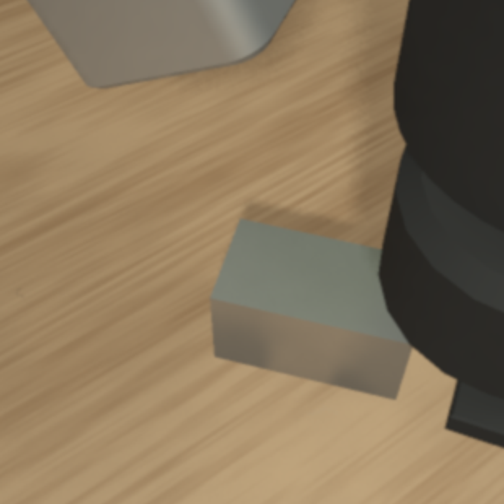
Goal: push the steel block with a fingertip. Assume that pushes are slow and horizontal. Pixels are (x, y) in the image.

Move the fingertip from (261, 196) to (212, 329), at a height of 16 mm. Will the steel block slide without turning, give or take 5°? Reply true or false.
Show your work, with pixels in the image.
In the image, it goes mostly down.
The center of mass is at (318, 309).
The push's line passes left of the center of mass.
Pushing down, left of the center of mass, turns it counterclockwise.
Answer: false
